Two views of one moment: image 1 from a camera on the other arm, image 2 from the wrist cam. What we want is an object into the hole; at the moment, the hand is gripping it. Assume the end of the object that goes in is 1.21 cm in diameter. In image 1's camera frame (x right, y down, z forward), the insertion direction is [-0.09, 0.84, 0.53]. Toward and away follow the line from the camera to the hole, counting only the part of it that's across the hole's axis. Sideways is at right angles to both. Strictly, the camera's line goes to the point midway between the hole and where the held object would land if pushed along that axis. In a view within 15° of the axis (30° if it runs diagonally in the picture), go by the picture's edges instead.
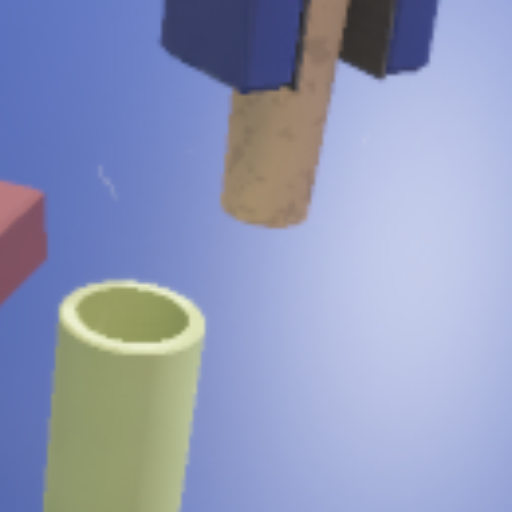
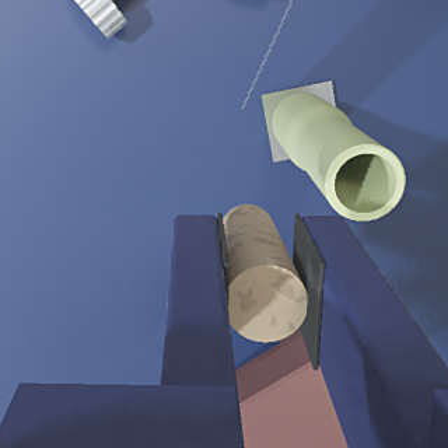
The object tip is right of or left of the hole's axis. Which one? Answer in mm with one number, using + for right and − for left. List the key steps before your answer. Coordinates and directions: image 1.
Tip at [264, 208], hole at [132, 314]
Gap along the axis ≈ 5.1 mm
Pushed straight in, it lands at [259, 245]
Its miss has a component of 116.1 px right
Scale that way ≈ 8.38 px/mm
Offset = 116.1 / 8.38 = 13.9 mm
=> 13.9
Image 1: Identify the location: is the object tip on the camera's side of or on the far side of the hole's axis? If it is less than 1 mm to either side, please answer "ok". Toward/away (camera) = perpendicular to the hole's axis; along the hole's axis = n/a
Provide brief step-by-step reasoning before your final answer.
Image 1: tip at [264, 208], hole at [132, 314]
Image 2: tip at [247, 230], hole at [365, 183]
Let g be the gap along the axis, d the offset away from image 1's camera, and s the offset to the right in image 1
s ≈ 13.9 mm
In image 1 it looks 14.9 mm out along the axis: 0.88 g + 0.48 d - 0.02 s = 14.9
In image 2 it looks 23.4 mm across the axis (down is positive): 1.0 d + 0.07 s = 23.4
Solving: g = 5.0 mm, d = 22.4 mm
=> far side
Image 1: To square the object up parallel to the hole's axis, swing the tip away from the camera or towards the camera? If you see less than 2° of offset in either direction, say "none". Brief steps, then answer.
If it were straight, the object would be seen about 66° from end-on
It's seen about 66° from end-on
Its rear end leans 66 - 66 = 0°
=> none
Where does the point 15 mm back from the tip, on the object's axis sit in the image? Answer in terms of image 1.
[280, 96]
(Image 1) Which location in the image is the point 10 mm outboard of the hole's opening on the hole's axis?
[141, 235]
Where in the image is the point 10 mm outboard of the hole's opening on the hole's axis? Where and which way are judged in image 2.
[379, 196]
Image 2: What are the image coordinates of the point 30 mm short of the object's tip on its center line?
[262, 291]
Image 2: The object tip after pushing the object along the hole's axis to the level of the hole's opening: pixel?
[245, 222]
